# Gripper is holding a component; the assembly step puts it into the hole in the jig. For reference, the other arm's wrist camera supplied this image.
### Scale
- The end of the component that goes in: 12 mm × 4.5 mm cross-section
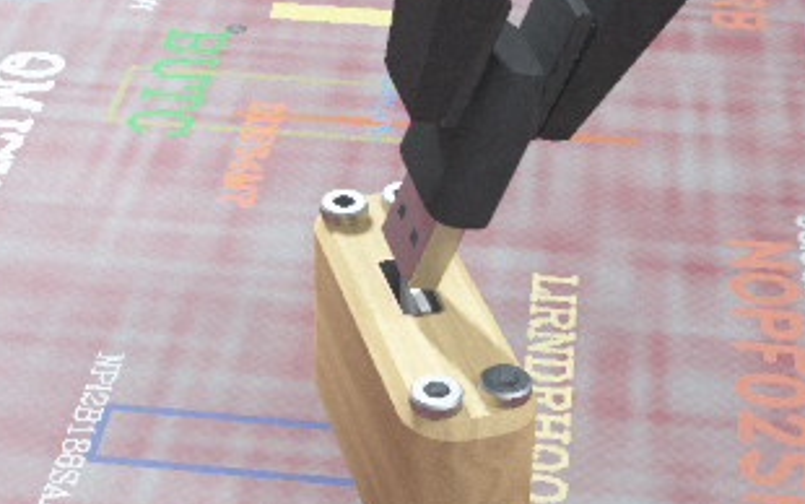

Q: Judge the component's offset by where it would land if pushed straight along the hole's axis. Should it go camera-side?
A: Yes.

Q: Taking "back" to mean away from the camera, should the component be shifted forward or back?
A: forward

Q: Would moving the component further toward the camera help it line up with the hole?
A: Yes

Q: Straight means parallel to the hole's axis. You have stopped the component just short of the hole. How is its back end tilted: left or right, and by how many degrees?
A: Right, 19°

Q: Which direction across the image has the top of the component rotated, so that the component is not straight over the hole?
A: Right

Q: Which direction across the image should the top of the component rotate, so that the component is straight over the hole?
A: Left
